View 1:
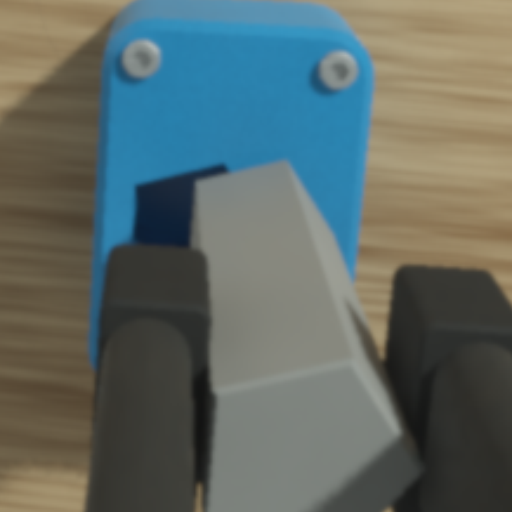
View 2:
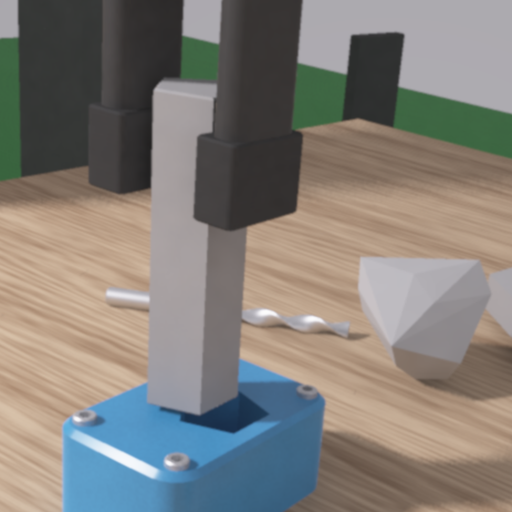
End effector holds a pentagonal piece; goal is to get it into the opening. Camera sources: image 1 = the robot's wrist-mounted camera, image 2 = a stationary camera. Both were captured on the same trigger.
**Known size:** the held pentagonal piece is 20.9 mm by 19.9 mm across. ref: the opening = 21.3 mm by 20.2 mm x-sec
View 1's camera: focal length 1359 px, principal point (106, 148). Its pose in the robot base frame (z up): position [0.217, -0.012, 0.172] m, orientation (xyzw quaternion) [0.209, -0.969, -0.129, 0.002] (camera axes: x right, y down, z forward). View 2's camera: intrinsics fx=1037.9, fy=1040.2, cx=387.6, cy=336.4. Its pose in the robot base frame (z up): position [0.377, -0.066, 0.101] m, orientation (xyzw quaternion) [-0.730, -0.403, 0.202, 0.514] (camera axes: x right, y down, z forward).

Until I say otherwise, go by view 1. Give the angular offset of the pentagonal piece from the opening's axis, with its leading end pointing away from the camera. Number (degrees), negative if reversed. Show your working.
If it were straight, the pentagonal piece would be seen about 18° from end-on
It's seen about 18° from end-on
Its rear end leans 18 - 18 = 0°
=> 0
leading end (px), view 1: (255, 228)
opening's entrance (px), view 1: (194, 232)
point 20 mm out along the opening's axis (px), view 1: (196, 280)
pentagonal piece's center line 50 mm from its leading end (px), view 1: (285, 370)
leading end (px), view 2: (189, 394)
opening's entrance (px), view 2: (221, 410)
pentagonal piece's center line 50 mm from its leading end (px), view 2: (197, 187)
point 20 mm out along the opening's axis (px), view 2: (227, 331)
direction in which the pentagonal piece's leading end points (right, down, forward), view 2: [-0.11, 0.91, 0.39]
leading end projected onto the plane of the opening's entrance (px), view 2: (189, 401)
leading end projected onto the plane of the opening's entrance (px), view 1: (254, 224)
